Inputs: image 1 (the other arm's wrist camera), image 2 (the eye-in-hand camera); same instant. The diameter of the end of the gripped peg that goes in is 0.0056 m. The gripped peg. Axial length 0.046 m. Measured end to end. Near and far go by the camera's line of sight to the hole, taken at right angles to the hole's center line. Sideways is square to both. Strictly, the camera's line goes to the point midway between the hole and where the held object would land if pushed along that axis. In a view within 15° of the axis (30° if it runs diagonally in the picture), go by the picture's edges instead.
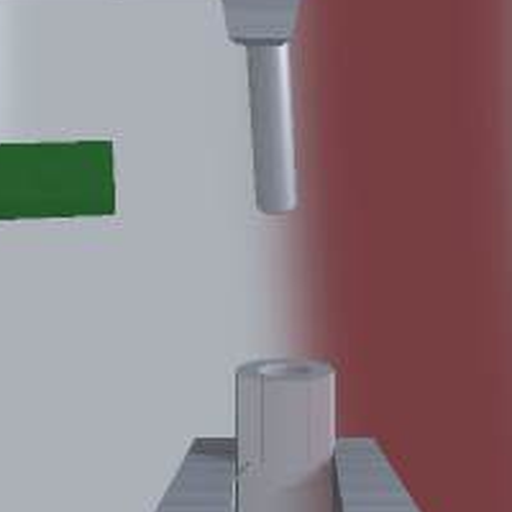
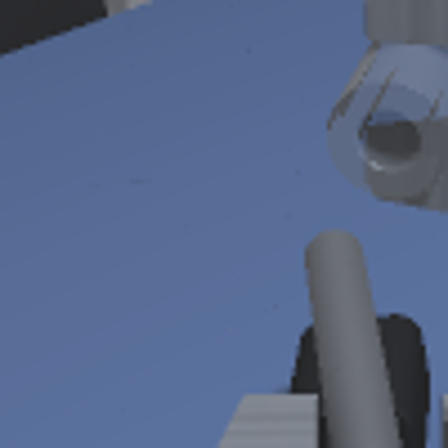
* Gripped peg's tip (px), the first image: (276, 207)
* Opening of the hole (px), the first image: (284, 369)
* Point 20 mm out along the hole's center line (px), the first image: (284, 225)
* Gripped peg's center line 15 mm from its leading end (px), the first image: (270, 105)
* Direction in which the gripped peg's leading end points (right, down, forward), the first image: [0.05, 0.94, 0.33]
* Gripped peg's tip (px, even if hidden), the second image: (333, 251)
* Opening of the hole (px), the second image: (388, 141)
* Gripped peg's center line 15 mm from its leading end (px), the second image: (348, 344)
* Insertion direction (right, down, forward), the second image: [0.22, -0.29, 0.93]
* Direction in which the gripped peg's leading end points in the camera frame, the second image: [-0.11, -0.34, 0.93]
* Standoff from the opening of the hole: 22 mm
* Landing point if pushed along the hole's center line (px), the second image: (383, 150)
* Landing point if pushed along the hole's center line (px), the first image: (276, 369)
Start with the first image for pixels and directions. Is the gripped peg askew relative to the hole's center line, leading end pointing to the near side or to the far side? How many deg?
Far side, 19.0 deg
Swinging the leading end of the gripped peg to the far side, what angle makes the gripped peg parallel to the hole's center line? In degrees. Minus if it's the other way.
-19.0
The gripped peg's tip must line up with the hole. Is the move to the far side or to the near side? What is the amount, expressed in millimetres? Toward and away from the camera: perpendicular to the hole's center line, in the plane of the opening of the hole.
0 mm
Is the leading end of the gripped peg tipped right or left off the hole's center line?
Right
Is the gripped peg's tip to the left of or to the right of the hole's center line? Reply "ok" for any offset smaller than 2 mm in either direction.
ok
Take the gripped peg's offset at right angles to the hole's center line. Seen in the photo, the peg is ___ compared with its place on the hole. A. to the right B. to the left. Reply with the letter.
B
